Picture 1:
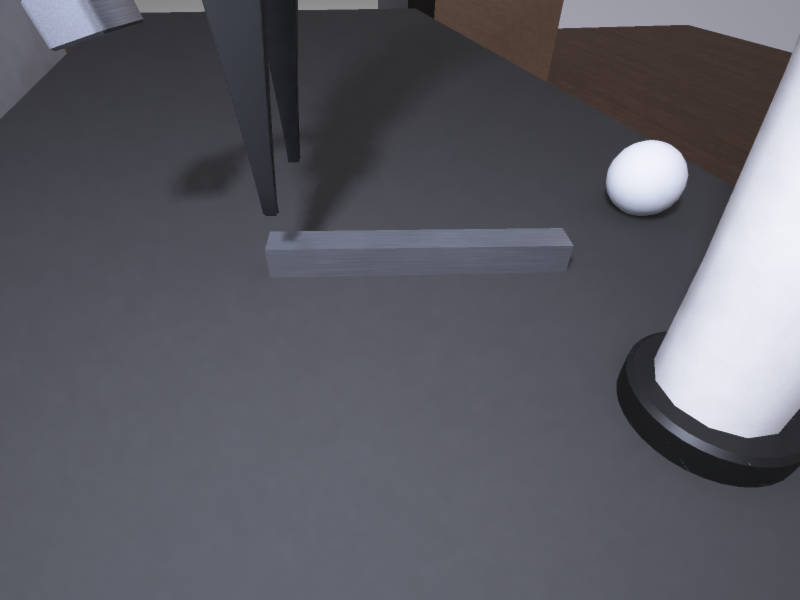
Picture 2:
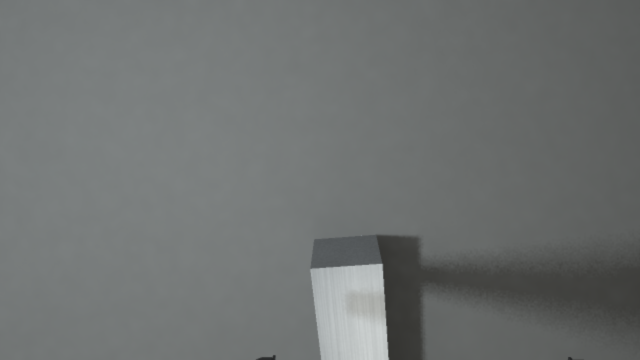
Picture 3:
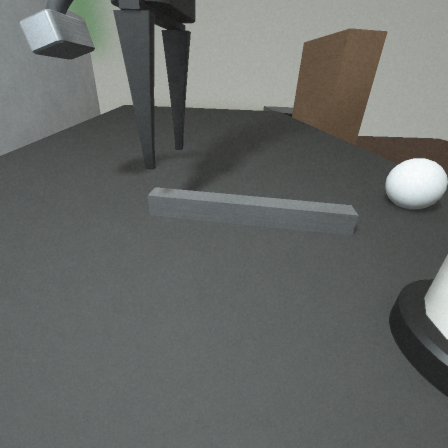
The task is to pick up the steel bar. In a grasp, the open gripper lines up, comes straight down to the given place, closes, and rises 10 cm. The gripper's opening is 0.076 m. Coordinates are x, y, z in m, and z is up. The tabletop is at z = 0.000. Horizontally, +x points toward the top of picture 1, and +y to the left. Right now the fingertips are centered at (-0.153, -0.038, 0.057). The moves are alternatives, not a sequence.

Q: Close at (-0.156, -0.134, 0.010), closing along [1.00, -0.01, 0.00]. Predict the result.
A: It's held firmly, and lifts cleanly.

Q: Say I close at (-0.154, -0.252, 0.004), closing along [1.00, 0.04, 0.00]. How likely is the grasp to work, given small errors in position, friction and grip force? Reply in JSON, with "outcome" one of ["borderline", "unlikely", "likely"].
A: {"outcome": "unlikely"}

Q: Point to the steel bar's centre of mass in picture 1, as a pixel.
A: (420, 252)

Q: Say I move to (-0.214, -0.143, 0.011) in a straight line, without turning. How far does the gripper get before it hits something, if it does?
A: About 0.095 m

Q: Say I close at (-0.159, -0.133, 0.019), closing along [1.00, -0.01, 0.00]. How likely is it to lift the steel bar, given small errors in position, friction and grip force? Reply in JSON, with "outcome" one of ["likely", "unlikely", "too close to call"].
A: {"outcome": "too close to call"}

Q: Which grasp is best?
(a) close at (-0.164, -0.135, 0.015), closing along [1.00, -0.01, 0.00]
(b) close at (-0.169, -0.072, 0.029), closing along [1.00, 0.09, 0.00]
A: (a)

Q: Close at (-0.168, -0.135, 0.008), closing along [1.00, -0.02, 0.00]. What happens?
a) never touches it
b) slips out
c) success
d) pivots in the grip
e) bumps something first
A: c
